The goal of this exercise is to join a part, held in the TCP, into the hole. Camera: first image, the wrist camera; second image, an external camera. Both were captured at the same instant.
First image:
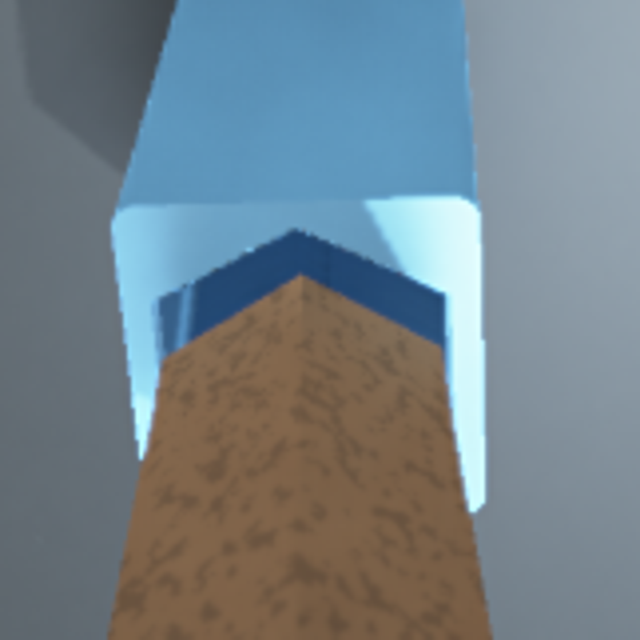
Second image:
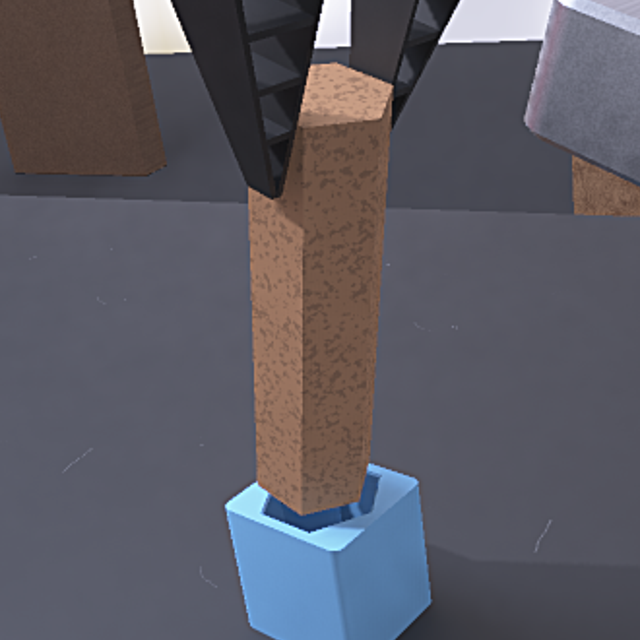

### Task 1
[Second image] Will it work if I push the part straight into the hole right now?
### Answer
No. Swing the part's tail end 7° left and 14° away from the camera, pivoting on its tip. Turn it 2° counterclockwise, as seen from its tail end. Move the part 1.1 mm right and 0.8 mm towards the camera. Then guide it straight in.
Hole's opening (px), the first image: (305, 367)
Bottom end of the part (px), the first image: (303, 431)
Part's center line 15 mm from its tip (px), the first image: (302, 522)
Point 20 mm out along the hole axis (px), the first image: (291, 523)
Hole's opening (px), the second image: (321, 493)
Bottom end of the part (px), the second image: (314, 472)
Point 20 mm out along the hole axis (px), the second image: (312, 438)
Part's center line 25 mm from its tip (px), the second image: (315, 411)
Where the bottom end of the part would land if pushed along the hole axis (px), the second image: (318, 493)
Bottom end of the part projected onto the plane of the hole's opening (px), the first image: (308, 376)

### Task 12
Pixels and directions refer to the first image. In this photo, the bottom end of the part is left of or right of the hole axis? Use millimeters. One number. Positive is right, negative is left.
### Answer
+0.4
